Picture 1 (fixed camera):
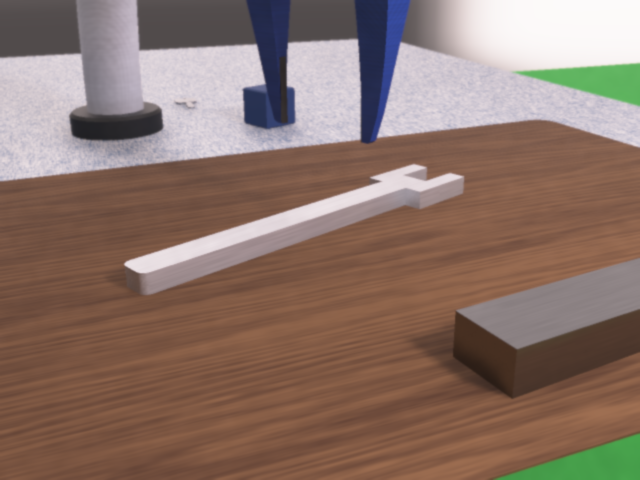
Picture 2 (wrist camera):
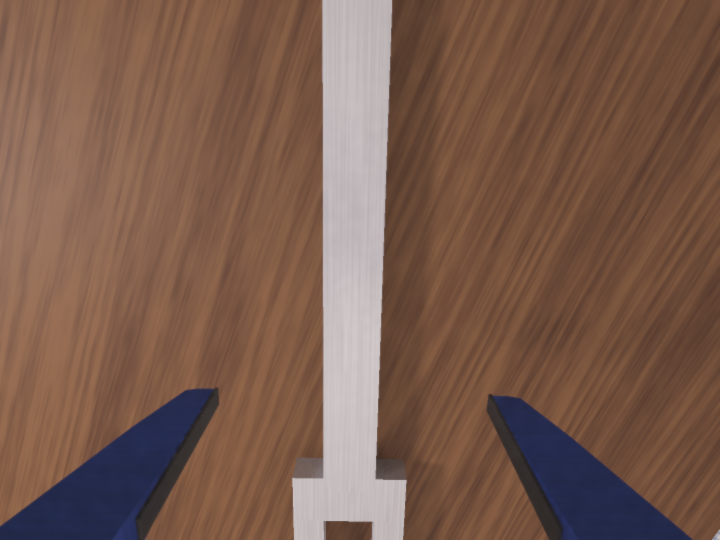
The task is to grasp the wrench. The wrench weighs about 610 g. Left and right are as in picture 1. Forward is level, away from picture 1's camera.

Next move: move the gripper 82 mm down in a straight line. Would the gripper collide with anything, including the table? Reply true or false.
true
